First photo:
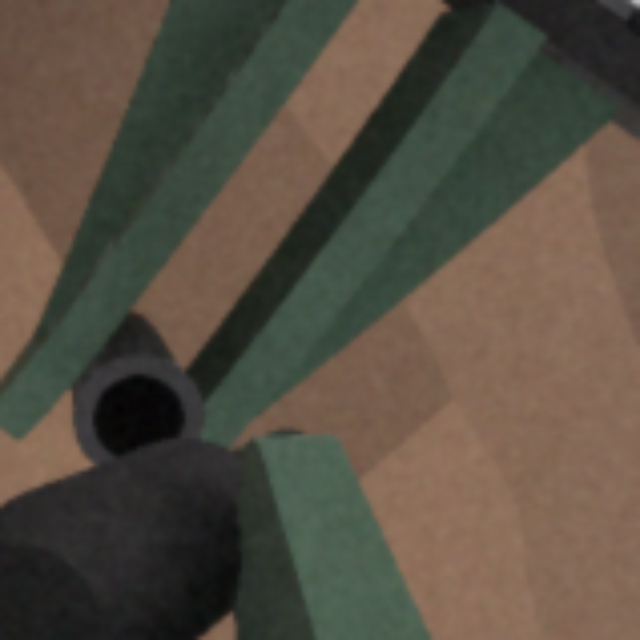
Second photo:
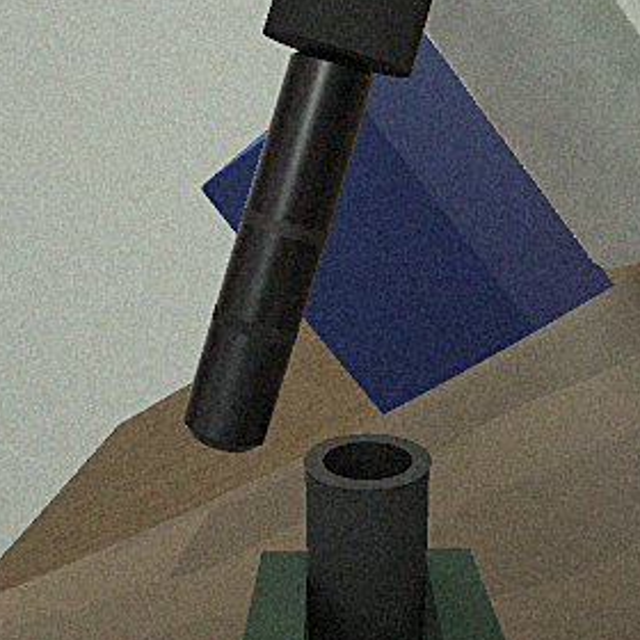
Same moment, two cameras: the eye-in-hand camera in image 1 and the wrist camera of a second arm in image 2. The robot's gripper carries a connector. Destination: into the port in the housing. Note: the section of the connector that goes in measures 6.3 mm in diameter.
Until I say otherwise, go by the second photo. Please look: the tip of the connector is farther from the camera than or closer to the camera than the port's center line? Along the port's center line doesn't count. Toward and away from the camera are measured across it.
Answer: closer

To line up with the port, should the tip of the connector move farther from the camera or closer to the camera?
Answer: farther

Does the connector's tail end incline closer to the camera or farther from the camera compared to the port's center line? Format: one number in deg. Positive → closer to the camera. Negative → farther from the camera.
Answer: -8.8

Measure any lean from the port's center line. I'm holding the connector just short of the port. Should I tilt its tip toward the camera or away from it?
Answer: Away from the camera.
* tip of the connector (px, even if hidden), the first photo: [288, 468]
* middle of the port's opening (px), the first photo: [138, 418]
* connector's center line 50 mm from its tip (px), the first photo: [78, 590]
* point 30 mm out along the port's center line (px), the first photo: [164, 489]
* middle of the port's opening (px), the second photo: [367, 460]
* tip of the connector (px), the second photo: [219, 441]
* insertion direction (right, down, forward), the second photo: [0.01, 1.00, 0.07]
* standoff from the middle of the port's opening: 3.5 mm
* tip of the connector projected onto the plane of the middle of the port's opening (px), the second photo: [221, 481]
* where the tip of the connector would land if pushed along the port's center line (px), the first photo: [282, 460]

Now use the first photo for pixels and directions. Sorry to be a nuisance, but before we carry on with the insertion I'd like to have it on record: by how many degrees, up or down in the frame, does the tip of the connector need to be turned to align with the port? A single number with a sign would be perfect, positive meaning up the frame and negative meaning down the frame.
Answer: +2.9°

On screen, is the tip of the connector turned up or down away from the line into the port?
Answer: down

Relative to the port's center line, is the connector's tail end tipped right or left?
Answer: left

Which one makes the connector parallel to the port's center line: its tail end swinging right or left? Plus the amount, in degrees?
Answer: right, 19.3°
